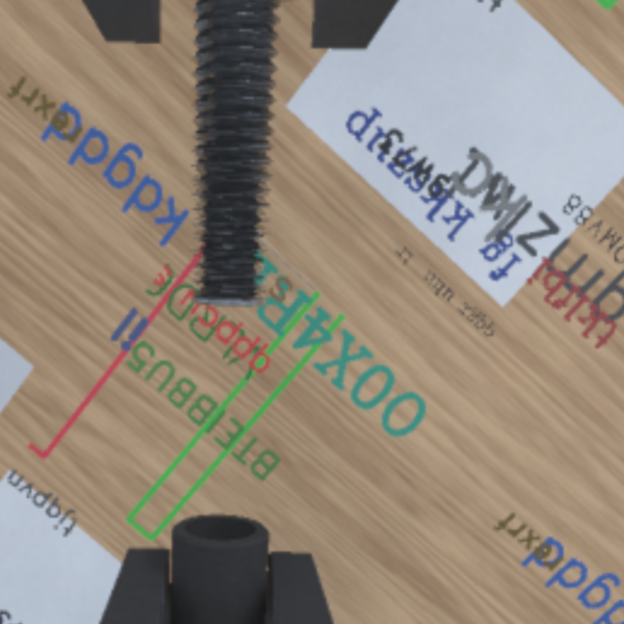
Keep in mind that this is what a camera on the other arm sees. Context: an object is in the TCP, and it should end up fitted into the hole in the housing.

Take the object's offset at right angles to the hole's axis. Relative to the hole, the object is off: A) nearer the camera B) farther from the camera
A
